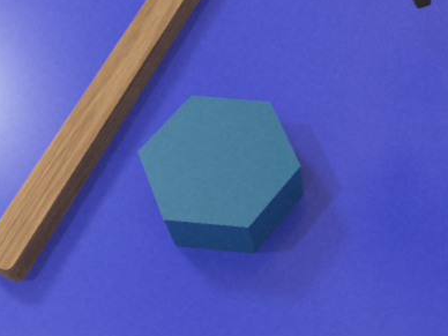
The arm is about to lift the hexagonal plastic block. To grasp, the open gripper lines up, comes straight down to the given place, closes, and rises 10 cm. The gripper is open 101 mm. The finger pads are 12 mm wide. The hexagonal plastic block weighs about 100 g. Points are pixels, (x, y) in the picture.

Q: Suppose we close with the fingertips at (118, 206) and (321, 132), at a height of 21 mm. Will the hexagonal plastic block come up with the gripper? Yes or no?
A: Yes
